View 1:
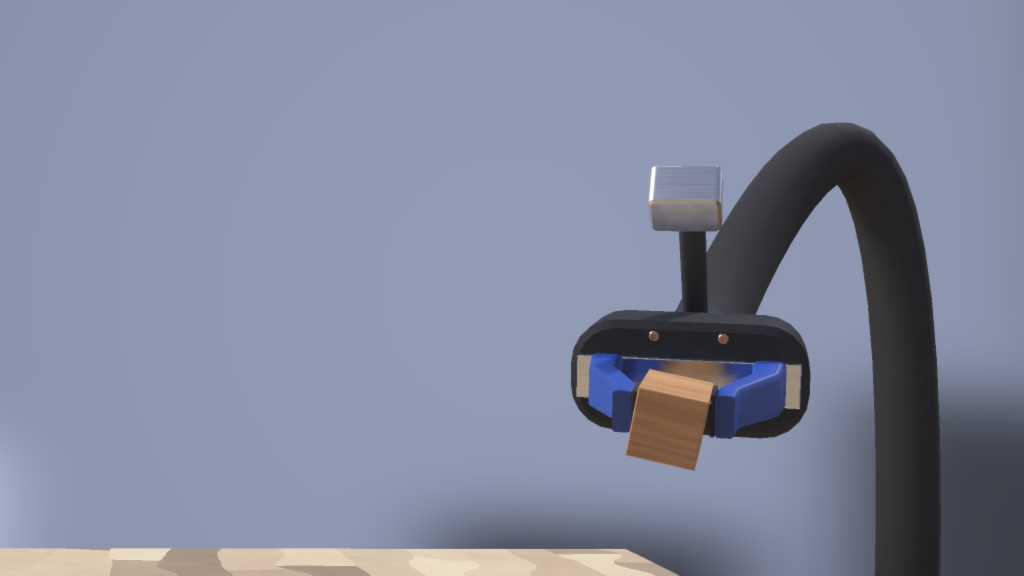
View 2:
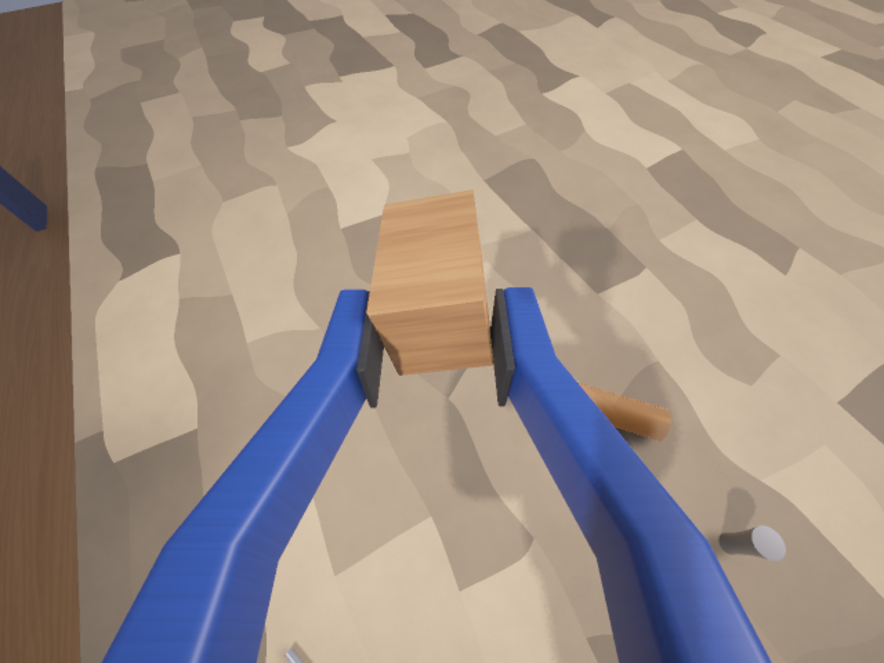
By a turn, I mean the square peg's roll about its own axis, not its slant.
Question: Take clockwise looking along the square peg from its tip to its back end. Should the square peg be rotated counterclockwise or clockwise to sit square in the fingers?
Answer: Counterclockwise
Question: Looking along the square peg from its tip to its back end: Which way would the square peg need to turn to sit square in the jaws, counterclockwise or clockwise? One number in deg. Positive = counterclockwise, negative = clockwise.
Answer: 10
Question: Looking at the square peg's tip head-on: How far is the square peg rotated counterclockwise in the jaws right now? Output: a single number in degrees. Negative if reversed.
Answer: -10
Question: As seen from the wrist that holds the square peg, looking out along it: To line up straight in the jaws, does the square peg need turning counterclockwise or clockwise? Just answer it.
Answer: Clockwise
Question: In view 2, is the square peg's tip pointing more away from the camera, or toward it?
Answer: Away
